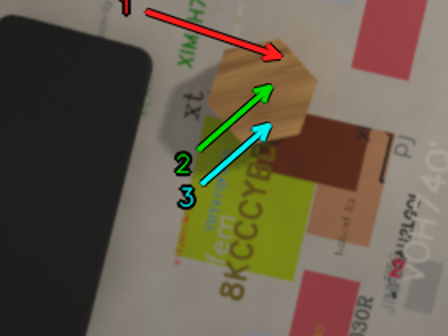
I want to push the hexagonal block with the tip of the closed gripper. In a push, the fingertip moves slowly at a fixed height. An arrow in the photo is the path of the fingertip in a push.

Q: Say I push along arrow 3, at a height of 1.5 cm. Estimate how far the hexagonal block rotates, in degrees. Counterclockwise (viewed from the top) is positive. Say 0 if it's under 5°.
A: 26
